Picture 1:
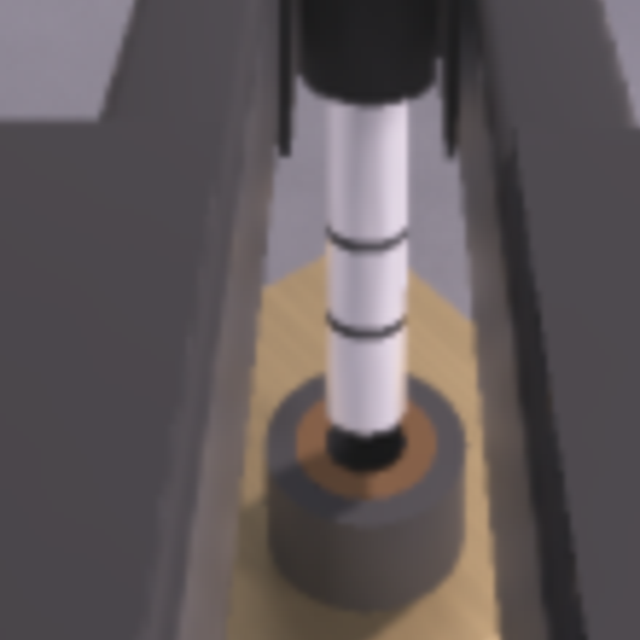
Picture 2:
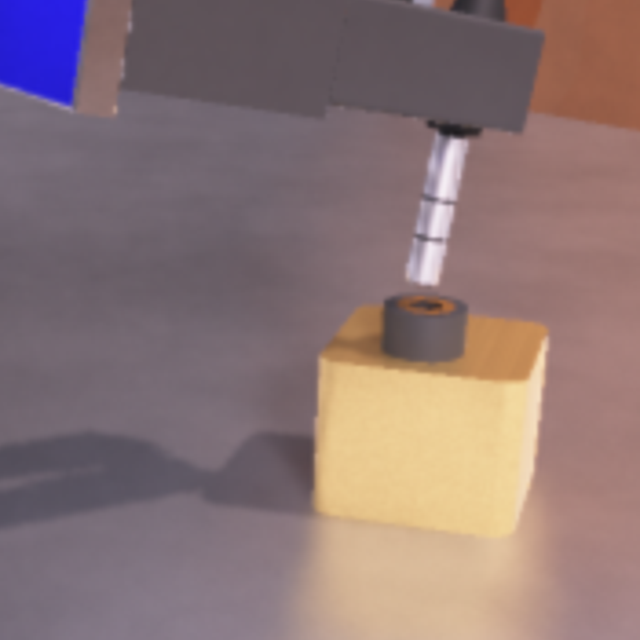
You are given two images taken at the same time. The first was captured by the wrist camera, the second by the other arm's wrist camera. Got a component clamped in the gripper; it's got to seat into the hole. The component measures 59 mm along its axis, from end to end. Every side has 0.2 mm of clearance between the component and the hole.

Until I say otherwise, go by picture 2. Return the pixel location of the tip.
(420, 285)
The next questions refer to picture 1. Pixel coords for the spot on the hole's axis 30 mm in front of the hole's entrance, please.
(365, 143)
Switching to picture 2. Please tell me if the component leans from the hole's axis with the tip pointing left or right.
Left
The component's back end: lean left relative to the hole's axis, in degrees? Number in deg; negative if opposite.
-8
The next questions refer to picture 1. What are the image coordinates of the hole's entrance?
(365, 441)
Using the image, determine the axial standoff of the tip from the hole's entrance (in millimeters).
4.3 mm
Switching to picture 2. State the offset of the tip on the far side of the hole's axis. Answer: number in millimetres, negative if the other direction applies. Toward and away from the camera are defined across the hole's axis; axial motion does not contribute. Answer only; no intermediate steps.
-1.2
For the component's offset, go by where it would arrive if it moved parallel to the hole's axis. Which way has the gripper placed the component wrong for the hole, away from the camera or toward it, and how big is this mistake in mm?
Toward the camera, 1.2 mm.
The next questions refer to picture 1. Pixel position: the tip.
(364, 418)
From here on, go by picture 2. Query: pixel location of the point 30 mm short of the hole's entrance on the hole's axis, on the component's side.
(437, 153)
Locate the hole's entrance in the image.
(426, 305)
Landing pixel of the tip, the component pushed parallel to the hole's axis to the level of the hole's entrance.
(418, 306)
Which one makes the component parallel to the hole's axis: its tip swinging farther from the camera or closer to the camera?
Farther
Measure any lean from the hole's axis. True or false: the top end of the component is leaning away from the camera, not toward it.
True
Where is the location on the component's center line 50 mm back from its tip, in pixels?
(475, 24)
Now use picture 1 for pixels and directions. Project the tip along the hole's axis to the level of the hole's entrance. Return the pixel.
(365, 459)
